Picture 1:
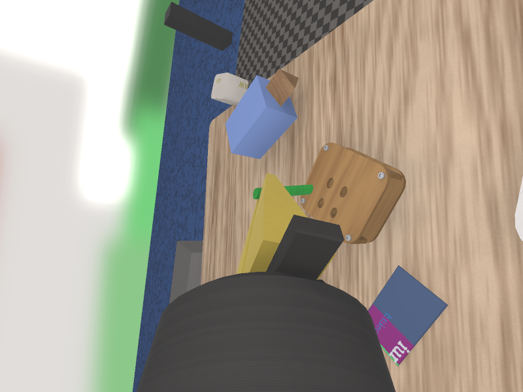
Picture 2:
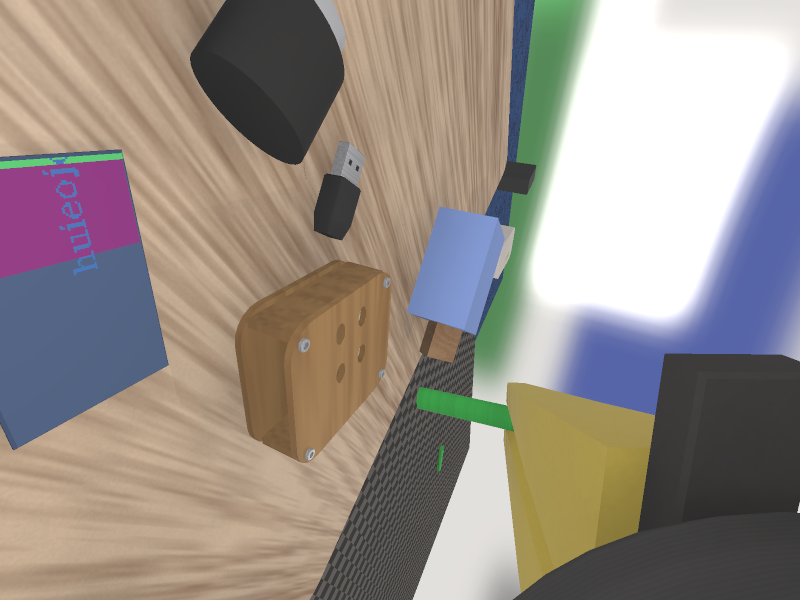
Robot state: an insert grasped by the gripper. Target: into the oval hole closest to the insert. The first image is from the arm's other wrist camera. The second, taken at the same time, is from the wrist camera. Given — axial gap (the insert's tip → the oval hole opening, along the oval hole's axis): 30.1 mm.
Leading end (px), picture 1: (310, 189)
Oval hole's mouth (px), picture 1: (343, 191)
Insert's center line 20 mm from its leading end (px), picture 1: (283, 191)
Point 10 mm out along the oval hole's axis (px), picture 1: (333, 190)
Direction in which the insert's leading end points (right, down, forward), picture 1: [0.86, -0.07, 0.51]
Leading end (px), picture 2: (419, 397)
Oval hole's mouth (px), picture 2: (341, 373)
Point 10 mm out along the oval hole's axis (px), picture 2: (365, 382)
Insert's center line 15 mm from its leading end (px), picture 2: (463, 407)
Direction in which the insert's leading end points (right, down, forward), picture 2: [-0.89, -0.10, 0.44]
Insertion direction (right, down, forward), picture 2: [-0.90, -0.26, 0.35]
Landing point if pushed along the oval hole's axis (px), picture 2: (342, 368)
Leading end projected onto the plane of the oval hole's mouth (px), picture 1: (341, 194)
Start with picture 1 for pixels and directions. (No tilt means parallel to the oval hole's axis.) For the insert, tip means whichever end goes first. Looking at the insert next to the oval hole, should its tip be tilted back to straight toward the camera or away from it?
Its tip should be tilted back away from the camera.
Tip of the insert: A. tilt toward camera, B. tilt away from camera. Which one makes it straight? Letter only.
B
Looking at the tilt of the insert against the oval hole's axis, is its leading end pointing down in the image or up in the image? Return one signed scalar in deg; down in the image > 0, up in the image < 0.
-10
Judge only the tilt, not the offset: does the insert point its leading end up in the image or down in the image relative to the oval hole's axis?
Up
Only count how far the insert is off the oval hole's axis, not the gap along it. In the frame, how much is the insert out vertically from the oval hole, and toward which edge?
2 mm, toward the bottom edge
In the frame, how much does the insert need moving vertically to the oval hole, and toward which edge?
2 mm, toward the top edge
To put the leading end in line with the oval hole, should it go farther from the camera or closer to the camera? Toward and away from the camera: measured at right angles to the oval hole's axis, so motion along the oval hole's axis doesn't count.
Closer
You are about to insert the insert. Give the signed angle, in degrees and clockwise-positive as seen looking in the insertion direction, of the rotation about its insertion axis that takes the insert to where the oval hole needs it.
-17°
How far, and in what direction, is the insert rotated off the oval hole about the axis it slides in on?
17 degrees clockwise
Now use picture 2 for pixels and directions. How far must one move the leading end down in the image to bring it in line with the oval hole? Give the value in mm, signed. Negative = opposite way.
2
